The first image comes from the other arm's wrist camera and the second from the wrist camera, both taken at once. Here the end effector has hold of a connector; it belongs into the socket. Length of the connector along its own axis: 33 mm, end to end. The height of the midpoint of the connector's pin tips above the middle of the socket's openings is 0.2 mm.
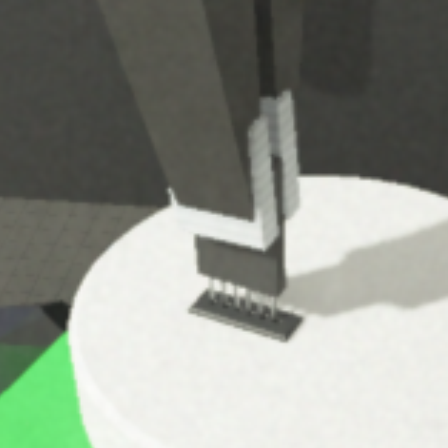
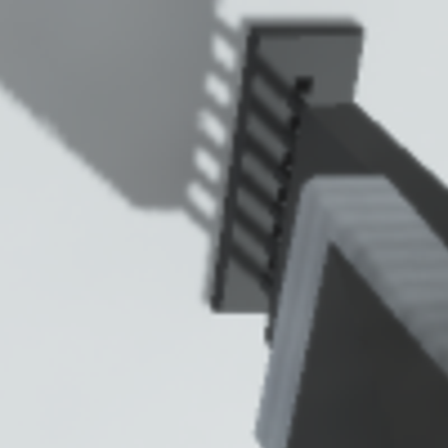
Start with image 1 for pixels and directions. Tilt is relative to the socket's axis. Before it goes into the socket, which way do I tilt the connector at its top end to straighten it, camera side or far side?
Far side
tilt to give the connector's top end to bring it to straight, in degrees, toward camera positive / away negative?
-2°
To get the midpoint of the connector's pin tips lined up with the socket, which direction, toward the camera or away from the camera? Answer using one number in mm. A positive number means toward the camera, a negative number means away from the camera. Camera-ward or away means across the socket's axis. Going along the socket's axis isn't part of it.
1.0
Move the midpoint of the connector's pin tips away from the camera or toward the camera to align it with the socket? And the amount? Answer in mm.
1.0 mm toward
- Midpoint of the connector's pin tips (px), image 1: (242, 307)
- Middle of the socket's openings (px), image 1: (244, 311)
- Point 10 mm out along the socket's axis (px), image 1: (243, 266)
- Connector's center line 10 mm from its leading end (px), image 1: (240, 263)
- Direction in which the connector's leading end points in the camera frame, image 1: [0.03, 0.84, 0.54]
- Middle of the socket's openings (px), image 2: (289, 177)
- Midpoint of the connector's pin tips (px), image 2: (277, 190)
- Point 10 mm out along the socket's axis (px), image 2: (335, 235)
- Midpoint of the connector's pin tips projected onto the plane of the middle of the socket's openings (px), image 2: (276, 189)
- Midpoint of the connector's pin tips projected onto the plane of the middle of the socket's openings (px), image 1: (242, 307)
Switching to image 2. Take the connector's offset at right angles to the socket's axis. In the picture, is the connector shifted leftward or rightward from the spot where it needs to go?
It's shifted leftward.
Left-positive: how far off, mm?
0.7 mm
